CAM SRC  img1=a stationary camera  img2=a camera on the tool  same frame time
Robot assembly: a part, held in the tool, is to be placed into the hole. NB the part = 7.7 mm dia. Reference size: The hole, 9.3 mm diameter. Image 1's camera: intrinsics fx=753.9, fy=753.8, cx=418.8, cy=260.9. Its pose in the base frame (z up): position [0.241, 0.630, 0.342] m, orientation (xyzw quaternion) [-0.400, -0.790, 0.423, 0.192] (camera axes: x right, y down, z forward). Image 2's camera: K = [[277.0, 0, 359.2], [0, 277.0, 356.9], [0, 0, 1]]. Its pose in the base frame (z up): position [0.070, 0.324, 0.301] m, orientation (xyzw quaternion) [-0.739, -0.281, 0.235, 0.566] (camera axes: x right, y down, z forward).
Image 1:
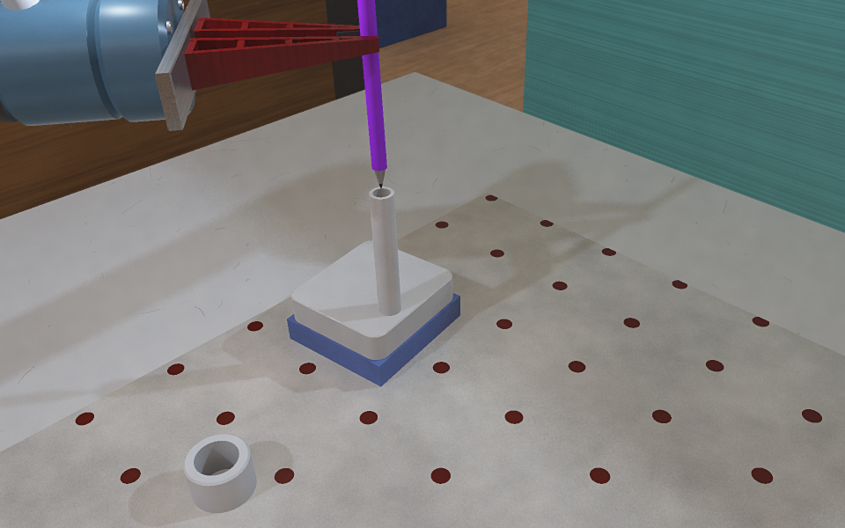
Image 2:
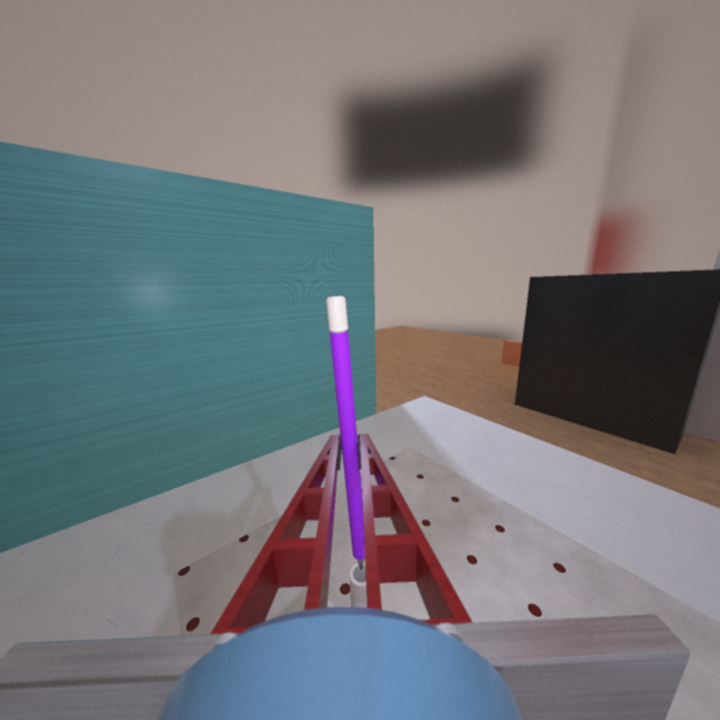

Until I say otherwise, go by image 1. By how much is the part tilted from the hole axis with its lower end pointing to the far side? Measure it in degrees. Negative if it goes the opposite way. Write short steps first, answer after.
Lower end at (381, 187)
50 mm back along its center line: (373, 92)
If it were straight, that would be at (374, 94)
The difference has a component of 1.9 px to the far side
At about 0.81 px/mm, that's 1.9 / 0.81 = 2.3 mm
Its back end leans asin(2.3 / 50) = 3° that way, so its lower end points to the near side
Answer: -3
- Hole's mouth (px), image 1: (381, 192)
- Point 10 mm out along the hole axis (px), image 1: (380, 175)
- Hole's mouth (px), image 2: (361, 573)
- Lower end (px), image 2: (361, 569)
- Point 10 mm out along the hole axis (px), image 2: (361, 558)
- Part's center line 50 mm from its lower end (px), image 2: (353, 490)
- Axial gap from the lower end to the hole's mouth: 2.9 mm
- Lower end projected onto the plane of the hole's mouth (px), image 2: (361, 573)
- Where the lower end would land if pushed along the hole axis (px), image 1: (381, 192)
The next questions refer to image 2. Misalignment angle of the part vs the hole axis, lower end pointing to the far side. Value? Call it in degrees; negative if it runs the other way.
0
